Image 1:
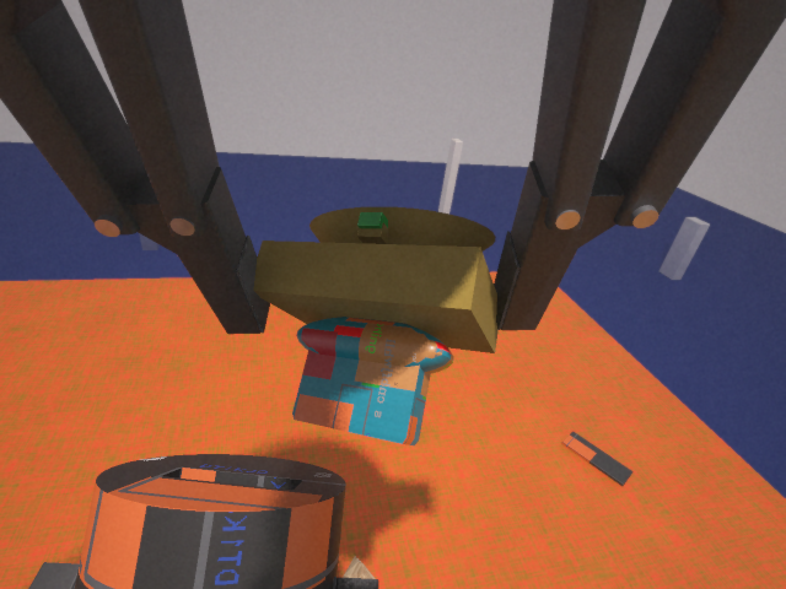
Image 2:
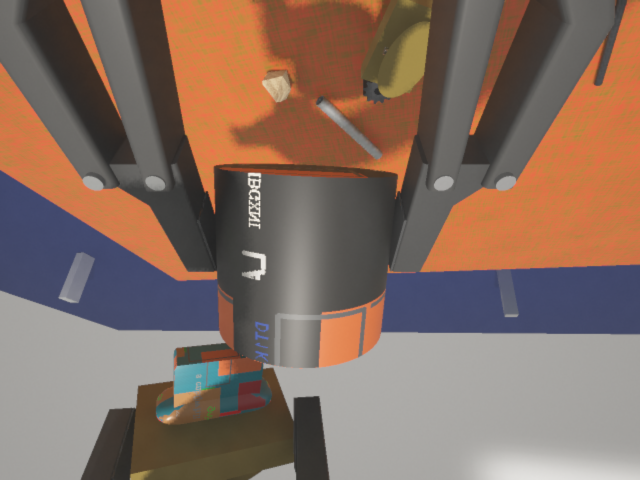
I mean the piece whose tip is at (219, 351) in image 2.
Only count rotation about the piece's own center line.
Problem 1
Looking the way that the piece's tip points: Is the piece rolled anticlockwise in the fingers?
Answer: no

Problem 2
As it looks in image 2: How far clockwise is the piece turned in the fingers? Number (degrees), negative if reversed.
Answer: -20
